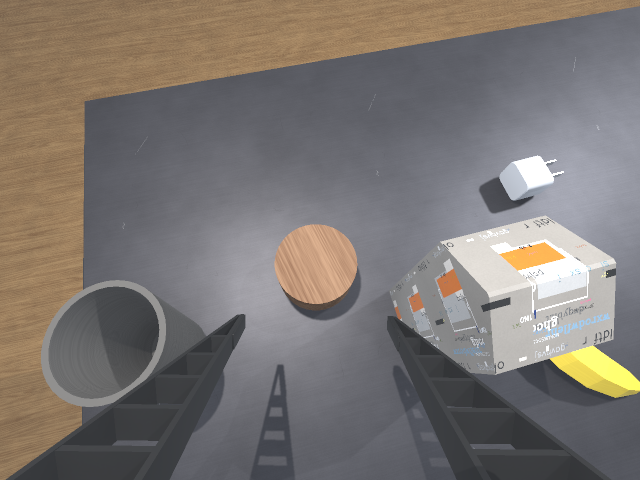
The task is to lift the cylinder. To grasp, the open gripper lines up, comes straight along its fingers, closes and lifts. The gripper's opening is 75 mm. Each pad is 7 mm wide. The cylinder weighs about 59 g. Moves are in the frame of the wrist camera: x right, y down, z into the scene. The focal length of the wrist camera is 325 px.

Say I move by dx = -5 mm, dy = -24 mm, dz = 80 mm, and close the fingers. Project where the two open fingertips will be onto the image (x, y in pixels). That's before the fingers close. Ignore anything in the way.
(262, 264) and (358, 265)

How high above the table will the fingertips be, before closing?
23 mm

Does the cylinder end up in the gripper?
Yes
